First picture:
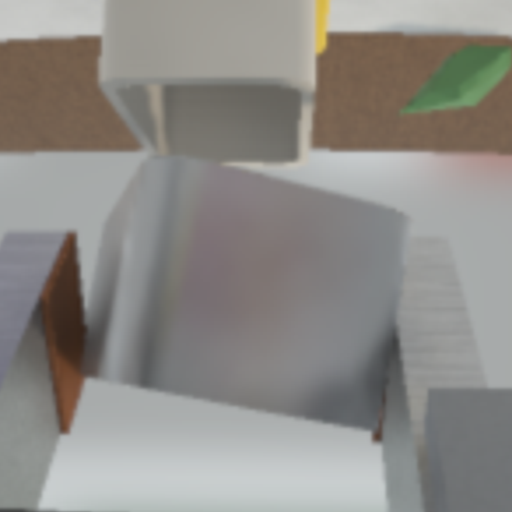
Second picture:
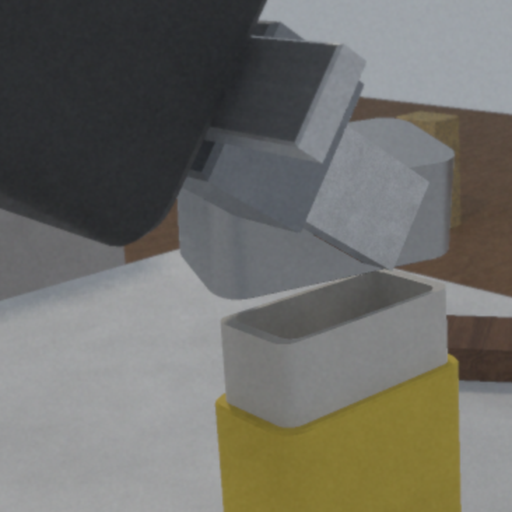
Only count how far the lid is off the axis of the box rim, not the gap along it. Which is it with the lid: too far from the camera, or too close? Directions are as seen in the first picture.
Too close to the camera, 3.2 mm.
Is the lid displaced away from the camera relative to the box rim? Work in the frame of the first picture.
No
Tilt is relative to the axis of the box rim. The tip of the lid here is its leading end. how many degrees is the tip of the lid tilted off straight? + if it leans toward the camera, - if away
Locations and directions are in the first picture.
-3°
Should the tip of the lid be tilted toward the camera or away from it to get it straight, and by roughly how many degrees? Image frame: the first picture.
Toward the camera, 3°
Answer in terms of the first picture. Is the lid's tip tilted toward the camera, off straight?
No.
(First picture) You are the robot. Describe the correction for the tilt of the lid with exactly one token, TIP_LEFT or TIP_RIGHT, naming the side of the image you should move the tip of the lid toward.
TIP_LEFT
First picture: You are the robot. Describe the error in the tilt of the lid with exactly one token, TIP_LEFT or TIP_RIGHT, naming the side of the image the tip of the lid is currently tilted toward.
TIP_RIGHT
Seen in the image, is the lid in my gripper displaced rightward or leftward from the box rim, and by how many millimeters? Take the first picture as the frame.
Rightward, 2.1 mm
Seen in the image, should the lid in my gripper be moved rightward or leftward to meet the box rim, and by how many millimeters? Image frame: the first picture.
Leftward, 2.1 mm
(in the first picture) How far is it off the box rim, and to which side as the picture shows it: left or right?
2.1 mm to the right
